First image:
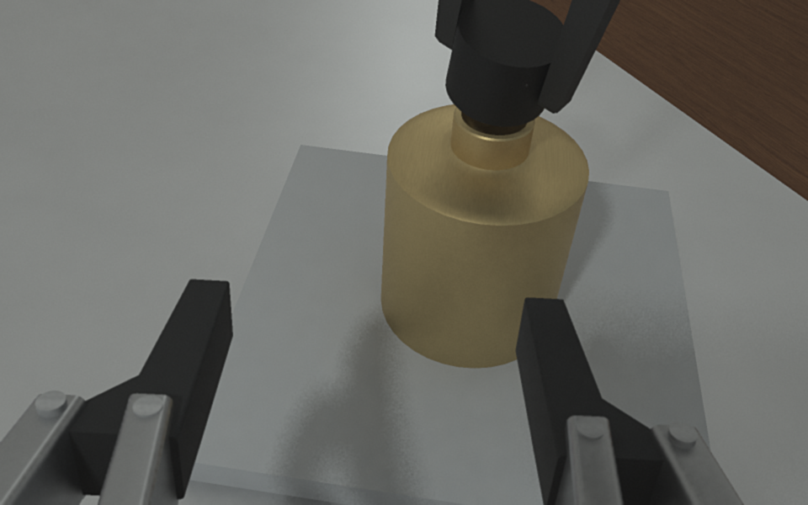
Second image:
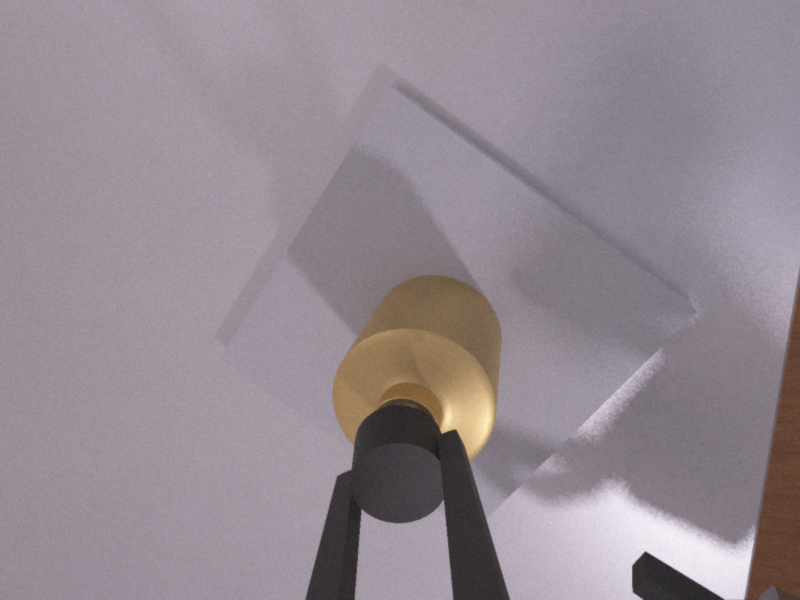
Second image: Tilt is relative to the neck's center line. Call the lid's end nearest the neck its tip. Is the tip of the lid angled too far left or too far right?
Too far left

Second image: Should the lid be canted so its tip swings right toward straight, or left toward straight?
Right

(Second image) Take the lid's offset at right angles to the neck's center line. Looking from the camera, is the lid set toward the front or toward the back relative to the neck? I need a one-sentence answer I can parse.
It is set toward the back.
